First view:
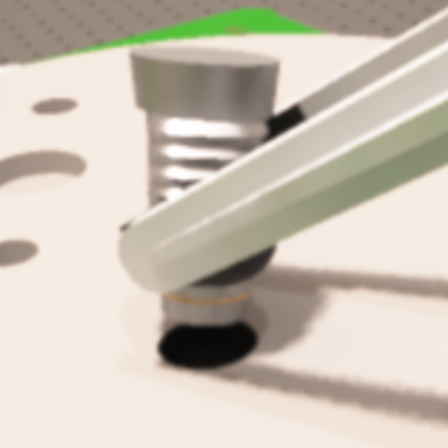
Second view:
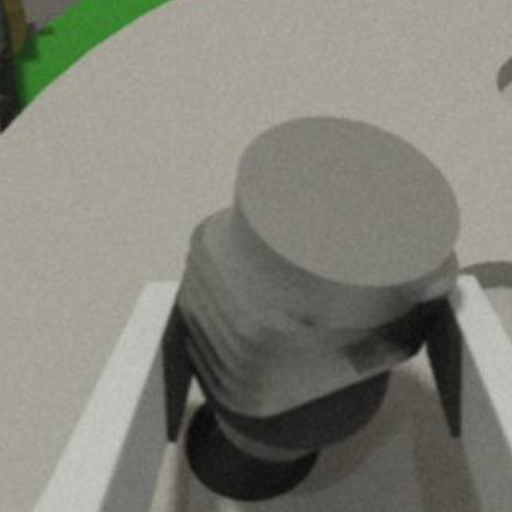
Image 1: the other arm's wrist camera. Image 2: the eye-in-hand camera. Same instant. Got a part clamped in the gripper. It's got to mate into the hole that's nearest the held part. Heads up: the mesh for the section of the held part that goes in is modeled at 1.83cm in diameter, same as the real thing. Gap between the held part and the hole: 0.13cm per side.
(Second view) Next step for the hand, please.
Swing the part's top 14° to the left and 3° further from the camera, pivoting on its tip. Shift the part 3 mm to the left and 1 mm nearer to the camera. Then slide it straight in.
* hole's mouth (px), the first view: (207, 342)
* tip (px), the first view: (204, 312)
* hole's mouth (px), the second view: (252, 438)
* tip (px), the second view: (271, 410)
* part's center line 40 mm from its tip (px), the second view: (331, 243)
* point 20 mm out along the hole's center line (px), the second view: (245, 362)
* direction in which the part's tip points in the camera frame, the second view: [-0.20, 0.72, 0.67]
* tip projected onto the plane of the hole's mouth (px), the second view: (272, 428)
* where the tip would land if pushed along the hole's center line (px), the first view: (207, 333)
